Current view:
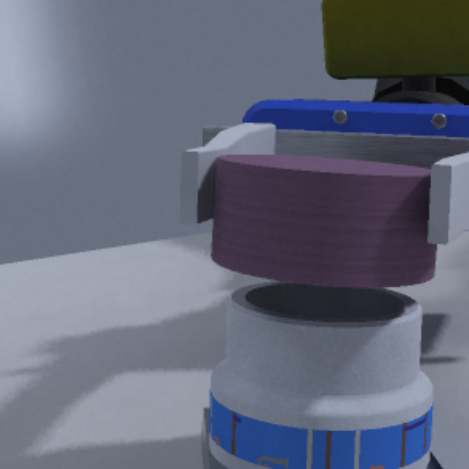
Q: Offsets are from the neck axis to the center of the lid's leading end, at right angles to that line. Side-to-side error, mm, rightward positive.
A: -1.0 mm
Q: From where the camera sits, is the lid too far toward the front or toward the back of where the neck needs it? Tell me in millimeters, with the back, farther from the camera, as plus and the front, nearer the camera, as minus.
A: -5.0 mm
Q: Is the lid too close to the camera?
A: Yes.
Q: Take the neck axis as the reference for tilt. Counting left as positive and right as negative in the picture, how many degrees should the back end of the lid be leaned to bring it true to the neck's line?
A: 2°
